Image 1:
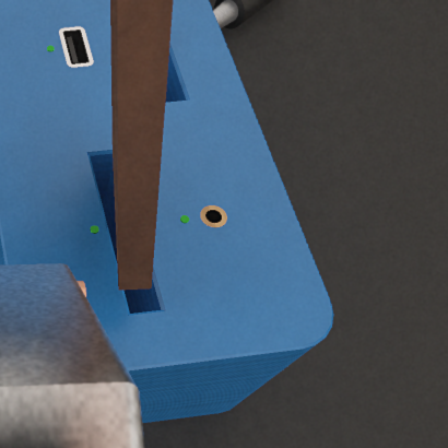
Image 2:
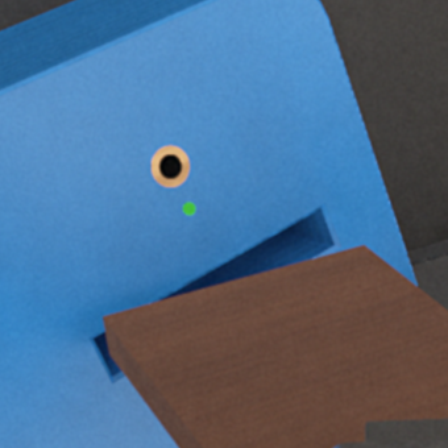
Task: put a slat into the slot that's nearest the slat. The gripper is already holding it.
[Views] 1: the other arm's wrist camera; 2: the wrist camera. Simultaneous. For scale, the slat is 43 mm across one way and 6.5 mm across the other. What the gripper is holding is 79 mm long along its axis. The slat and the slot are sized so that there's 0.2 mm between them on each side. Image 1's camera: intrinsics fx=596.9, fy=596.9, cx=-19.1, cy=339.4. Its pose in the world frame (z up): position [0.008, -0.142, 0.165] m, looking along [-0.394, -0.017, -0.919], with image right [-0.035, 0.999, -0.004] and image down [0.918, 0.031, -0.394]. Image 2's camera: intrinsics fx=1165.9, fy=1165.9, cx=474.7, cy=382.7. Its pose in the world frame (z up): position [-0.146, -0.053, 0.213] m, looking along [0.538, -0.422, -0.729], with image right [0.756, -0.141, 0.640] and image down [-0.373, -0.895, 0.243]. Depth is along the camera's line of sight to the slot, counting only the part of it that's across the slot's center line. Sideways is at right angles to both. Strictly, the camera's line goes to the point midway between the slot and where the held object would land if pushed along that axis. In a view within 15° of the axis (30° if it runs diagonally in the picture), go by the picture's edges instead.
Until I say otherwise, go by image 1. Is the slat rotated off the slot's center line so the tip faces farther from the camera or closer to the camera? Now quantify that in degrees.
Closer, 3.4°

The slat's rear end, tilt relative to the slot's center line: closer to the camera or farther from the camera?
Farther

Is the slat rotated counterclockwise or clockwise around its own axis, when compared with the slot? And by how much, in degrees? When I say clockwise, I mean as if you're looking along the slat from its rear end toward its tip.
Clockwise, 11.4°

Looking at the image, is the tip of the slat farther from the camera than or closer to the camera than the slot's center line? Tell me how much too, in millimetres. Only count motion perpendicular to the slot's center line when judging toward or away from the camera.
Farther, 0.1 mm

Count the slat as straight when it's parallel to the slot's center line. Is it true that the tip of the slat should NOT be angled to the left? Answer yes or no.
no

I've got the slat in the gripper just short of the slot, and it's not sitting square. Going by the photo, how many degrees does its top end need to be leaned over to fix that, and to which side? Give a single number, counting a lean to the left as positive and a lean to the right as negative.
-13.3°
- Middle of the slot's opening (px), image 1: (123, 226)
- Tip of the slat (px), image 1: (130, 210)
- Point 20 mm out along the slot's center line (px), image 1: (145, 169)
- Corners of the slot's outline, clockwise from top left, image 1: (90, 154), (118, 151), (161, 308), (130, 312)
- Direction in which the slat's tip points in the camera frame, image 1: [0.19, 0.51, 0.84]
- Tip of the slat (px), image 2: (242, 296)
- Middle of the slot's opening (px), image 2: (223, 289)
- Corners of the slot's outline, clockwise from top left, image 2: (94, 339), (323, 208), (337, 245), (114, 377)
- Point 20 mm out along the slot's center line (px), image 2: (289, 314)
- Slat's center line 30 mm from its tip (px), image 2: (331, 386)
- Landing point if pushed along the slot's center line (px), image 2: (223, 289)
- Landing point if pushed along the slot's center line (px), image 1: (124, 226)

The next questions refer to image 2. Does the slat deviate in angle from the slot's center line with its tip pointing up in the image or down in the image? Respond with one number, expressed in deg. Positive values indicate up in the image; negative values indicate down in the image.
13.7

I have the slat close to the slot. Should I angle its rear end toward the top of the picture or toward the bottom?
Top
